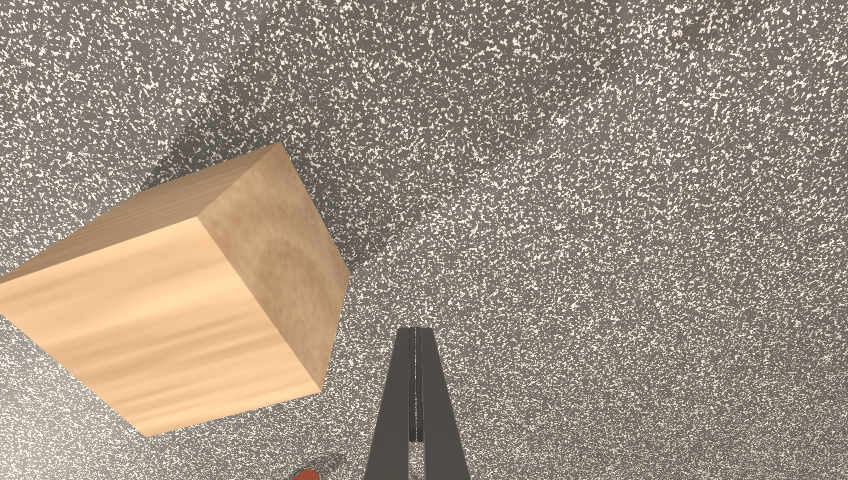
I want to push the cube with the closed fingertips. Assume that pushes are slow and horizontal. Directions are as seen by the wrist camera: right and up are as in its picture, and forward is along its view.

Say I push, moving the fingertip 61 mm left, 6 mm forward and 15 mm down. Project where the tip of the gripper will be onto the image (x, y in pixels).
[228, 372]

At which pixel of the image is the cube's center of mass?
[217, 280]

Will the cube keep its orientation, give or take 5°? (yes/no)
no

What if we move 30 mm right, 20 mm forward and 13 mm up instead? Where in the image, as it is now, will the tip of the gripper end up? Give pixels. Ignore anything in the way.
[498, 284]

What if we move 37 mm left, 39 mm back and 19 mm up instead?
[227, 286]
